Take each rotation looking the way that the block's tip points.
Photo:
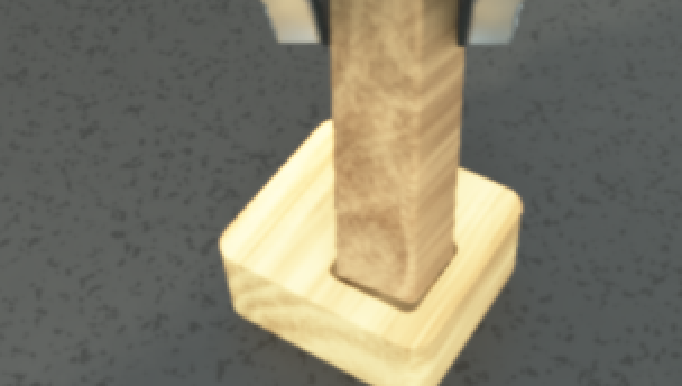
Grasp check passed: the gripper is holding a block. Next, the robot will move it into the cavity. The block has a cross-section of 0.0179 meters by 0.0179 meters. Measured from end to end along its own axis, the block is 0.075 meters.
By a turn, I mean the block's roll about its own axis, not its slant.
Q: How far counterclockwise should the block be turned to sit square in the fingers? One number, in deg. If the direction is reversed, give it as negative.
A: 28.7

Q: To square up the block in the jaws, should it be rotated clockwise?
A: No
